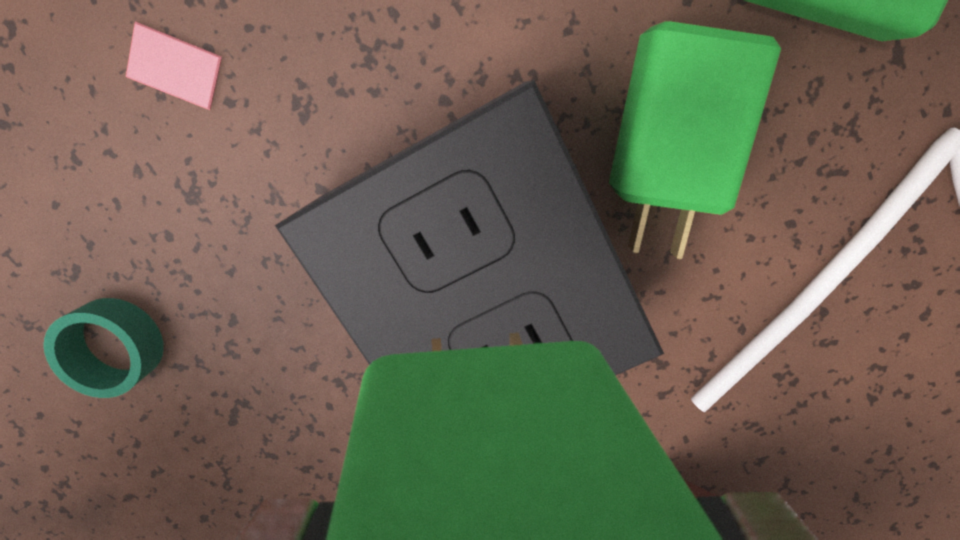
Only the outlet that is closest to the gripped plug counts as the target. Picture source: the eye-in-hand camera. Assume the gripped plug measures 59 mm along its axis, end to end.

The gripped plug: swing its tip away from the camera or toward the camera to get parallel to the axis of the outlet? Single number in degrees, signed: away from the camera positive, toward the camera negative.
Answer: -1
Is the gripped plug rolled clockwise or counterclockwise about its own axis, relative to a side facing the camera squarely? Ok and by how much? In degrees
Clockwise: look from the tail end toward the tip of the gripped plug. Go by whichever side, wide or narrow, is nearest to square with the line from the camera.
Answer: Clockwise, 7°
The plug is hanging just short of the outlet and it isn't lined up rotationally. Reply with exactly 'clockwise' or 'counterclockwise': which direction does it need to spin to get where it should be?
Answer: counterclockwise
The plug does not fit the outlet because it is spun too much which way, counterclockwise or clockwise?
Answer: clockwise
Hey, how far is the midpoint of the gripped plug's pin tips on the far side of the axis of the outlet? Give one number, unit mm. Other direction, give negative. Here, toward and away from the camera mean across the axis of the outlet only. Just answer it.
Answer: 6.8
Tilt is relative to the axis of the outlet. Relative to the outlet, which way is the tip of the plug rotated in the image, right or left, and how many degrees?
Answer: Left, 7 degrees
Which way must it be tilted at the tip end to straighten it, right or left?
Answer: right
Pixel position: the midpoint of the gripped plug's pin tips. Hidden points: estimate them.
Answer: (475, 351)
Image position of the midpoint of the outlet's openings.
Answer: (446, 233)
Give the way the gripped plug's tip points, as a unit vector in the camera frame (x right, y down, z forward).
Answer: [-0.10, -0.33, 0.94]
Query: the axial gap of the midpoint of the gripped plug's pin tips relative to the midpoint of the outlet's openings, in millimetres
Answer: 43.5 mm
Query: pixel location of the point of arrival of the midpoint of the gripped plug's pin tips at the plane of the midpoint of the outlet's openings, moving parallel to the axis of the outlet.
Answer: (481, 267)
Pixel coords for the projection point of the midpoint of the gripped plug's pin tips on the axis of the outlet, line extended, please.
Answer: (424, 304)
